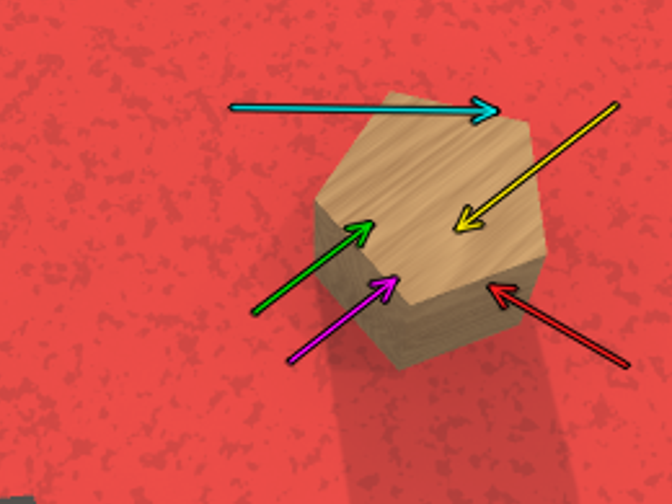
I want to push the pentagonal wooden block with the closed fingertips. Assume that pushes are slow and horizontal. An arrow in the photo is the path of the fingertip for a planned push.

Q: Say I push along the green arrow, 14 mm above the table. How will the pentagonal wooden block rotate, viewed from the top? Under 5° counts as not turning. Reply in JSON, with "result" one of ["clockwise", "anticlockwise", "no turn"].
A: {"result": "clockwise"}

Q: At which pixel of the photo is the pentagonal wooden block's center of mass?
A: (430, 232)

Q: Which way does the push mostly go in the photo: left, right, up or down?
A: right

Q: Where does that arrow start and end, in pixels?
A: From (254, 312) to (369, 224)
